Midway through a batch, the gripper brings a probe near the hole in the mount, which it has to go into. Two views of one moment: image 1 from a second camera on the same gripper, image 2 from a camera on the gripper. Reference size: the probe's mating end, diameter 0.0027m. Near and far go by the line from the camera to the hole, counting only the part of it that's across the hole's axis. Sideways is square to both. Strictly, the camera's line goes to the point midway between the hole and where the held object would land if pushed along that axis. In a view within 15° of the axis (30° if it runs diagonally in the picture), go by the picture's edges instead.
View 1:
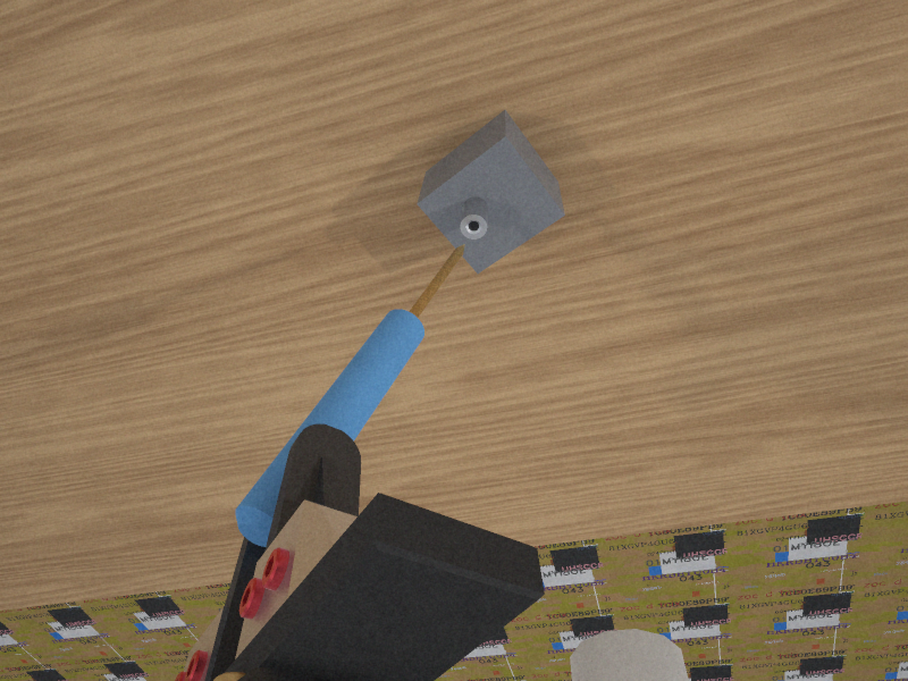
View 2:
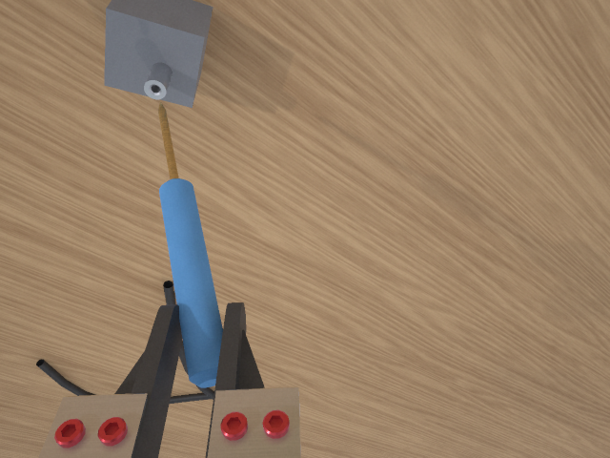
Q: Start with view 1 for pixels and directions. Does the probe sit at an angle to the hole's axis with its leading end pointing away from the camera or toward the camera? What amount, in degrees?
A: Toward, 7°
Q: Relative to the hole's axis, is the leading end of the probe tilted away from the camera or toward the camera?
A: Toward
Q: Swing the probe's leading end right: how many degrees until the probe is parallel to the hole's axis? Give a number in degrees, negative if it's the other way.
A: -18
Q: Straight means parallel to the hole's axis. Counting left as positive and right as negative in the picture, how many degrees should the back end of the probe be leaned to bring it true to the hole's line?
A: -18°
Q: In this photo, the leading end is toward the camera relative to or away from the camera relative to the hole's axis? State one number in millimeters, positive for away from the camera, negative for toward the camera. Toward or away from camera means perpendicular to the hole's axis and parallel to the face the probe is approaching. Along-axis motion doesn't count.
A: 2.3
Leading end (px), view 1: (464, 244)
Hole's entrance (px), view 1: (473, 227)
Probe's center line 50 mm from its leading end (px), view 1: (383, 356)
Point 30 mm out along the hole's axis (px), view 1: (469, 278)
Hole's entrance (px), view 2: (155, 90)
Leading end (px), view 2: (160, 102)
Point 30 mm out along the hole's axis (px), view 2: (136, 139)
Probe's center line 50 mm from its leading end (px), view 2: (181, 219)
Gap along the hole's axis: 7.1 mm
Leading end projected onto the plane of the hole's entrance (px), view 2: (164, 91)
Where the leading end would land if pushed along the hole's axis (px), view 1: (465, 233)
